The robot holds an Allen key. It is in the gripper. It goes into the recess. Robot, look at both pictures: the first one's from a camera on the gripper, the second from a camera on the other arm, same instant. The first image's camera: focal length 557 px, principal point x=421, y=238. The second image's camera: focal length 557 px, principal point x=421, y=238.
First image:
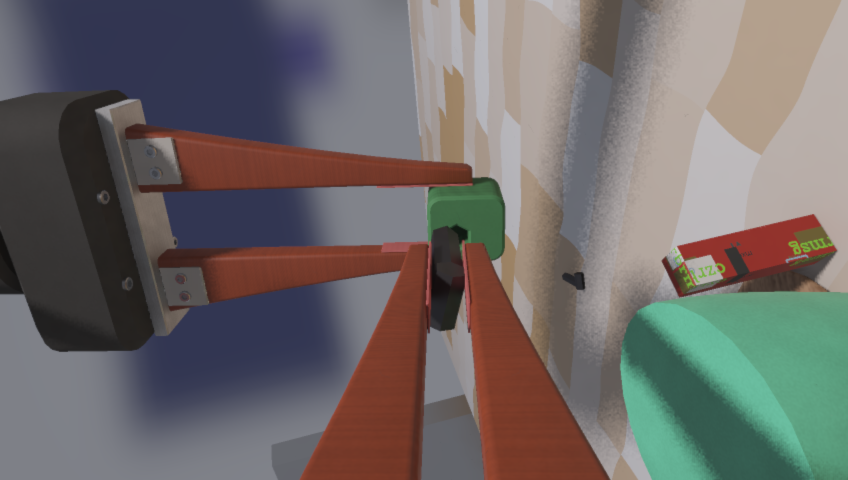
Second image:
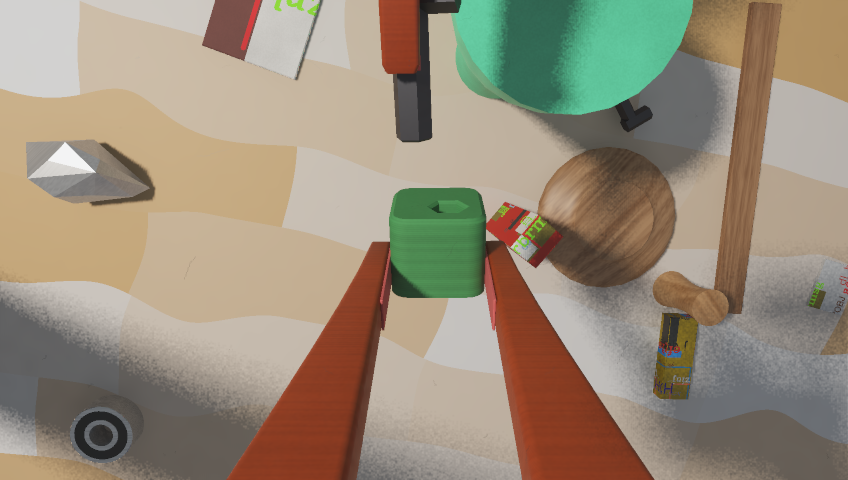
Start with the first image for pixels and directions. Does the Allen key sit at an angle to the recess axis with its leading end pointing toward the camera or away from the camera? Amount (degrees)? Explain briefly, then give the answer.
Leading end at x=443, y=238
30 mm back along its center line: x=447, y=279
If it were straight, that would be at x=444, y=282
The difference has a component of 2.5 px toward the camera
At about 3.3 px/mm, that's 2.5 / 3.3 = 0.8 mm
Its tail end leans asin(0.8 / 30) = 2° that way, so its leading end points away from the camera
Answer: away, 2 degrees
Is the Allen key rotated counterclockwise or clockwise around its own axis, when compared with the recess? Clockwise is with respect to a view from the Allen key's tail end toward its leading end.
clockwise
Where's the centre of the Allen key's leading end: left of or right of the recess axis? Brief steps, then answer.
Leading end at x=443, y=238, recess at x=456, y=238
Gap along the axis ≈ 19.3 mm
Pushed straight in, it lands at x=443, y=216
Its miss has a component of 12.3 px left
Scale that way ≈ 2.84 px/mm
Offset = 12.3 / 2.84 = 4.3 mm
Answer: left
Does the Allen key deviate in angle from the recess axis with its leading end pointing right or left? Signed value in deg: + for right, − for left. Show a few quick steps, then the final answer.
Leading end at x=443, y=238
30 mm back along its center line: x=447, y=279
If it were straight, that would be at x=444, y=282
The difference has a component of 3.4 px right
At about 3.72 px/mm, that's 3.4 / 3.72 = 0.9 mm
Its tail end leans asin(0.9 / 30) = 2° that way, so its leading end points left
Answer: -2
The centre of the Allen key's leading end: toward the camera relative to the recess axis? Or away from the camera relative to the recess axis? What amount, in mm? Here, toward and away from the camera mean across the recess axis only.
toward, 8.5 mm
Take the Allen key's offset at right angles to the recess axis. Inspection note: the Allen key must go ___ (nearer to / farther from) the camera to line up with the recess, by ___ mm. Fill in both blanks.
Farther from, 8.5 mm
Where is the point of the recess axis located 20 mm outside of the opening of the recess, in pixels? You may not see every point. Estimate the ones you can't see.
x=458, y=262
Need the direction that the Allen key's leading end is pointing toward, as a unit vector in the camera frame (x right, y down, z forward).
[0.00, -0.37, 0.93]
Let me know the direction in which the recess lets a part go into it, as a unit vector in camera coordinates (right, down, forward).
[0.03, -0.40, 0.92]
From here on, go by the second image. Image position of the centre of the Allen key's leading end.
x=414, y=139
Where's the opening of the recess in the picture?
x=448, y=206
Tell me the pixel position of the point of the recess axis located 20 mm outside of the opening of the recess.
x=448, y=132
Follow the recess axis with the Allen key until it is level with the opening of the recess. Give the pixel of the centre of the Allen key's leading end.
x=415, y=212
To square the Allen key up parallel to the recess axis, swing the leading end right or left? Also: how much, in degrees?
left, 1 degree
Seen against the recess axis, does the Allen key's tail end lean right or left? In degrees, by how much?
left, 1 degree
